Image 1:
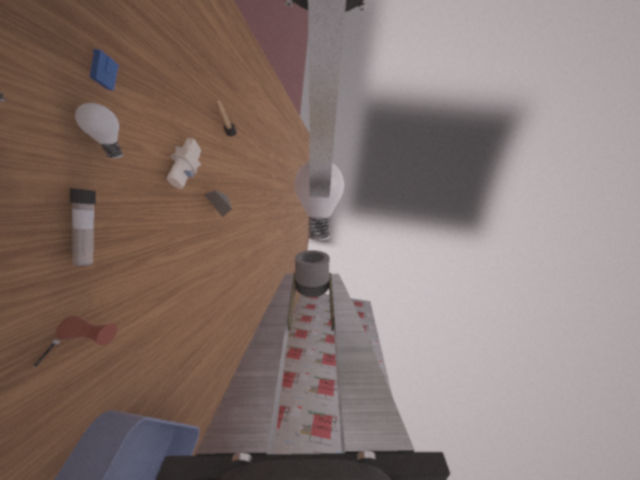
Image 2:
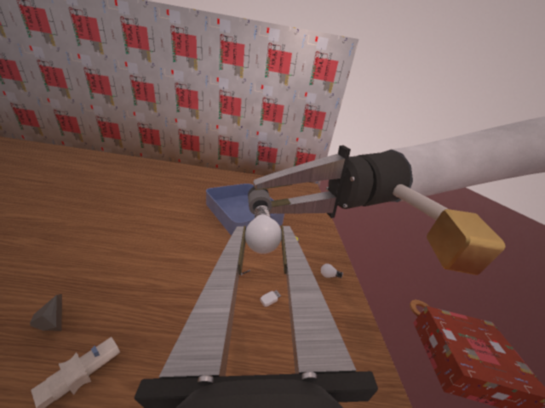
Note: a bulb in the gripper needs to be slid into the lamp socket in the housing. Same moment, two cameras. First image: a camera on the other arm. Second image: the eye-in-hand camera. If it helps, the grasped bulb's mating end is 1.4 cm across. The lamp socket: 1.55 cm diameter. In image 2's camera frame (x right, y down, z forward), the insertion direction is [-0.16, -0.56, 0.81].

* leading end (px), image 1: (318, 237)
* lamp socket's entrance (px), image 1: (312, 257)
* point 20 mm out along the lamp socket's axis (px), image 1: (312, 227)
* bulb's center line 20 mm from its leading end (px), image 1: (319, 204)
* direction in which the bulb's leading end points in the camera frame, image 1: [-0.01, 0.95, 0.31]
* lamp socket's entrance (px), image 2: (260, 206)
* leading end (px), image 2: (262, 211)
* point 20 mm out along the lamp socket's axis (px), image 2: (262, 219)
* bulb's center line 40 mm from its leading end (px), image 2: (264, 243)
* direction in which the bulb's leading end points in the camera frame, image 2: [-0.09, -0.57, 0.82]
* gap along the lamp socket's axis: 13.6 mm
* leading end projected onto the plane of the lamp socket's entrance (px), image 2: (260, 203)
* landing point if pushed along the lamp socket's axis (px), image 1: (318, 257)
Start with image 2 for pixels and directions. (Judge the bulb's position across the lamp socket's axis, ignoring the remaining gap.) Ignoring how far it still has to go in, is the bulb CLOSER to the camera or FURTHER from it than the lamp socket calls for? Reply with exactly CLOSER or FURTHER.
CLOSER
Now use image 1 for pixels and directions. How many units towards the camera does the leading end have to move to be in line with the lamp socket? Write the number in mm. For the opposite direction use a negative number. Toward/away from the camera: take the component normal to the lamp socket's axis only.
-0.2
